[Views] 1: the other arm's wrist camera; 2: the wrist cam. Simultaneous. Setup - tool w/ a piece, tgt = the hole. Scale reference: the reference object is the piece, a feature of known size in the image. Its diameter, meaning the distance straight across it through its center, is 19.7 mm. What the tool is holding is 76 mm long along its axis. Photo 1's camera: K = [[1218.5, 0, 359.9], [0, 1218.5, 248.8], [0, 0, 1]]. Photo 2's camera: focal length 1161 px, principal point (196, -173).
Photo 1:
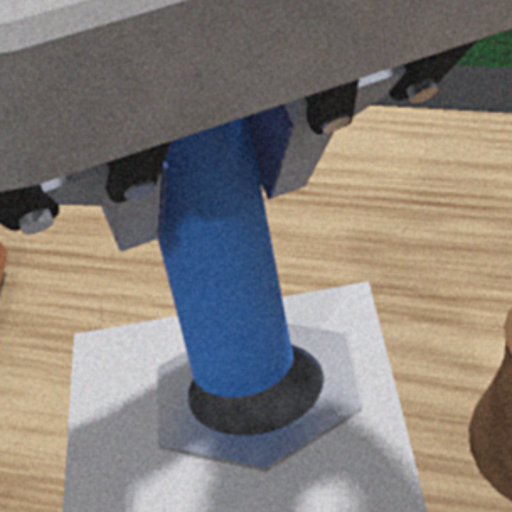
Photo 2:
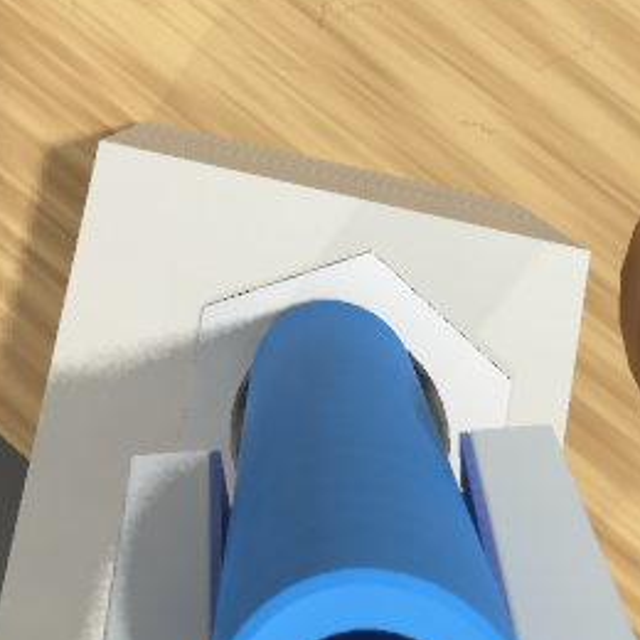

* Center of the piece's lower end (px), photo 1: (242, 361)
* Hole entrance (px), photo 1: (255, 386)
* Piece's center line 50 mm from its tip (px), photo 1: (192, 139)
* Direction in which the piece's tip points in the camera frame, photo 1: [0.11, 0.80, 0.59]
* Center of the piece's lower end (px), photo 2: (332, 387)
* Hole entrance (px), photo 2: (339, 437)
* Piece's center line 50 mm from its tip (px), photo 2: (352, 569)
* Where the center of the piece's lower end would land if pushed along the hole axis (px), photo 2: (332, 383)
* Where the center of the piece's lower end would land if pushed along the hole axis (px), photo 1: (243, 368)
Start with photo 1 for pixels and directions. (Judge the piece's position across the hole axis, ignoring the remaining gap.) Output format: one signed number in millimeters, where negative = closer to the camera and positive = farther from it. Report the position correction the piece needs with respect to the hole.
-5.9
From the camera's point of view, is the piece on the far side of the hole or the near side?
The far side
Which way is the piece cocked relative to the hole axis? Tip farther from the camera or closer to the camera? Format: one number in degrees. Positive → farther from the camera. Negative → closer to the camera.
0.0
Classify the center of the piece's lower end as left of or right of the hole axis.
Left
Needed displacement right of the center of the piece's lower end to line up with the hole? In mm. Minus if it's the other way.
1.5
